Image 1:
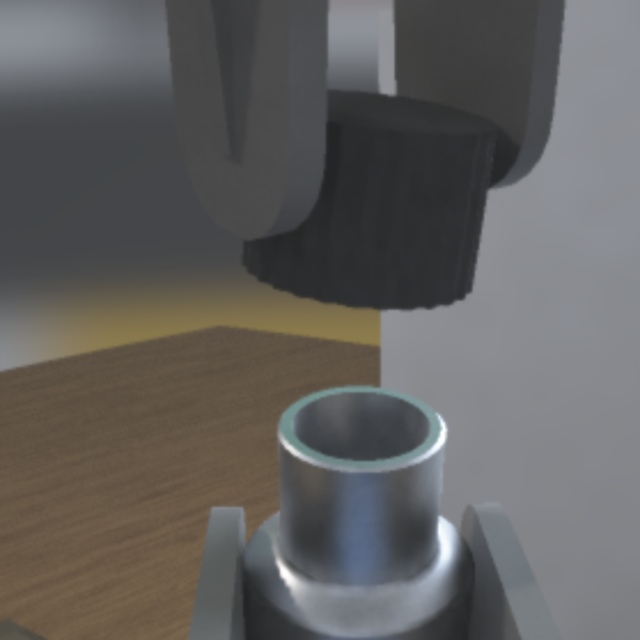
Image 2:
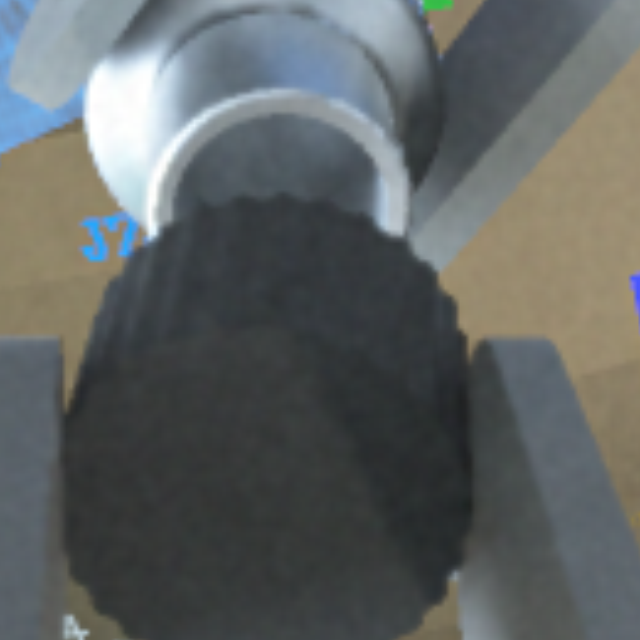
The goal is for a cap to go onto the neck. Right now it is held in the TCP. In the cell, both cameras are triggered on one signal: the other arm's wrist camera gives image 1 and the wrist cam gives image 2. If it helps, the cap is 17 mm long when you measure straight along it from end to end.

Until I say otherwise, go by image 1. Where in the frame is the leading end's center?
[357, 269]
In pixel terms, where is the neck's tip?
[361, 424]
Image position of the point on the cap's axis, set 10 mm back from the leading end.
[368, 178]
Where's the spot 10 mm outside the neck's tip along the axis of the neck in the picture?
[363, 342]
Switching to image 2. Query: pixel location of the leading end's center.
[278, 366]
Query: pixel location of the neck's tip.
[280, 213]
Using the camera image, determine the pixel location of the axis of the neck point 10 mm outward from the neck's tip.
[289, 279]
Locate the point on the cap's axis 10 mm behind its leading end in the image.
[267, 447]
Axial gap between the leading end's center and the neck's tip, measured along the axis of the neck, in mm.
17 mm
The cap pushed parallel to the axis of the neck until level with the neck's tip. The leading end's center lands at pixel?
[264, 246]
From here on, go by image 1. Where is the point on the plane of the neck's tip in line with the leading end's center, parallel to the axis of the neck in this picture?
[355, 412]
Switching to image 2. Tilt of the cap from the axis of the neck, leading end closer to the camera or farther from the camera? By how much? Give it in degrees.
1.3° farther
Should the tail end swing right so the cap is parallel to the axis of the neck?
Yes
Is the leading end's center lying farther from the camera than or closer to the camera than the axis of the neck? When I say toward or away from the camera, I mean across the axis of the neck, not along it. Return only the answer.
Farther
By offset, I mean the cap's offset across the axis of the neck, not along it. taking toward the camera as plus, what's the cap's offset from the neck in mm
-2 mm
